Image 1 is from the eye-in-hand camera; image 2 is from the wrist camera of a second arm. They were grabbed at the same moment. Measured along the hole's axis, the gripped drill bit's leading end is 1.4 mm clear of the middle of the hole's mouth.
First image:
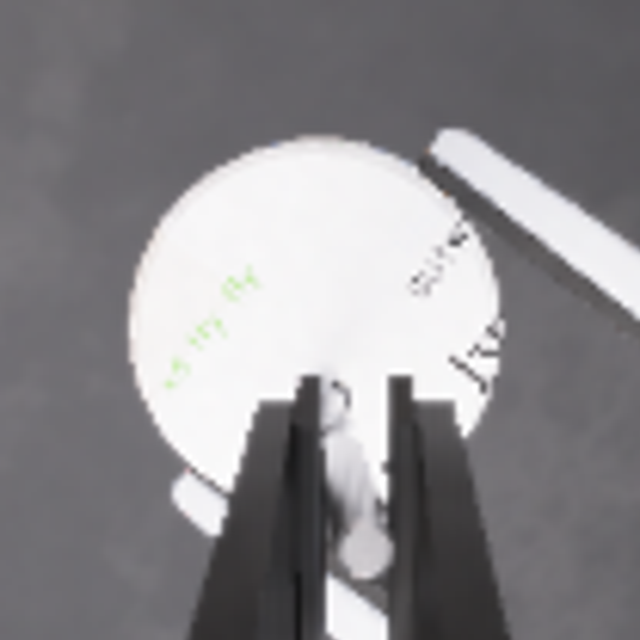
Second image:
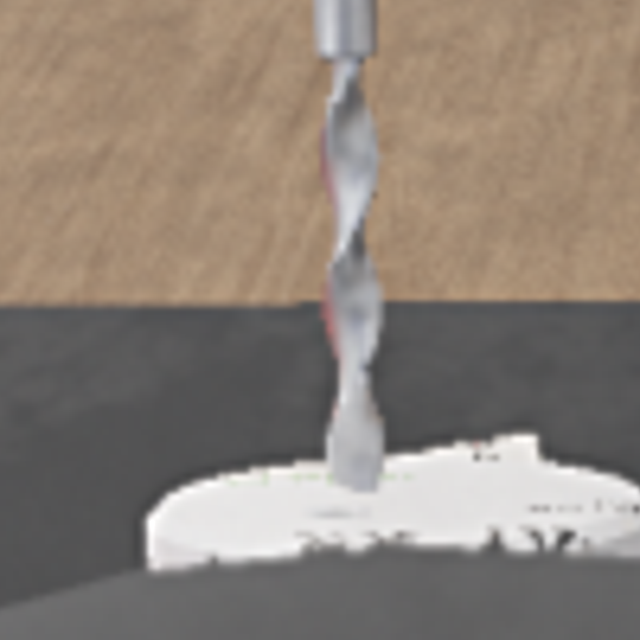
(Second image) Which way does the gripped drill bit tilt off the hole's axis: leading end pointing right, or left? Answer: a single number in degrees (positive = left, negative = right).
0

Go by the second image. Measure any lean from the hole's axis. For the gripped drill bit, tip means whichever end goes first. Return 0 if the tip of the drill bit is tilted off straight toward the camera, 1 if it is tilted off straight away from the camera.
1

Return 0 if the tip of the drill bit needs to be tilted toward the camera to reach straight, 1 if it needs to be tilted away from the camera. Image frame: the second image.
0

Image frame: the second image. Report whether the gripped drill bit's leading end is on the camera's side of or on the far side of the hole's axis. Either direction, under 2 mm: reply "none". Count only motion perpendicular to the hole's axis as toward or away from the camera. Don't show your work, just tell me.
Far side

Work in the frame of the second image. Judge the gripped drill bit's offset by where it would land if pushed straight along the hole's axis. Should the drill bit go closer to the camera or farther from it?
Closer
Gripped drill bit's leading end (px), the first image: (317, 377)
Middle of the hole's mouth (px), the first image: (329, 400)
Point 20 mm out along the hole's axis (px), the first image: (324, 435)
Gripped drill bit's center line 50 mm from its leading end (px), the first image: (355, 513)
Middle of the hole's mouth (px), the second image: (337, 511)
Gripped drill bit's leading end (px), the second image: (356, 487)
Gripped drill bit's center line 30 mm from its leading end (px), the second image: (347, 95)
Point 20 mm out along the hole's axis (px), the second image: (330, 248)
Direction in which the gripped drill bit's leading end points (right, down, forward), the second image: [0.01, 0.96, 0.26]
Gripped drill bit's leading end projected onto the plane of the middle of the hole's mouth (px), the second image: (356, 504)
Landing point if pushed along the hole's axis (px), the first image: (317, 375)

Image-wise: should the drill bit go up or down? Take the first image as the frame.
Down

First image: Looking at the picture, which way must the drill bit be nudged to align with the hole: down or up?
Down
